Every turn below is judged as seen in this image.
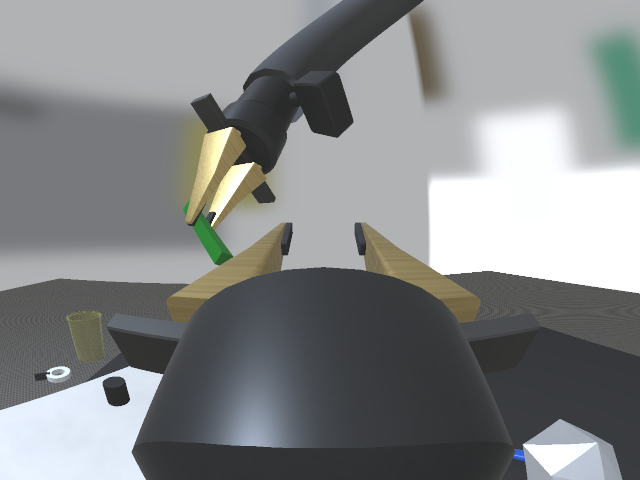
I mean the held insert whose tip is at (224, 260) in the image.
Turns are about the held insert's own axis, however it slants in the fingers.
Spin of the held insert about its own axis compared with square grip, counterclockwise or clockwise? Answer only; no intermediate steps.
counterclockwise
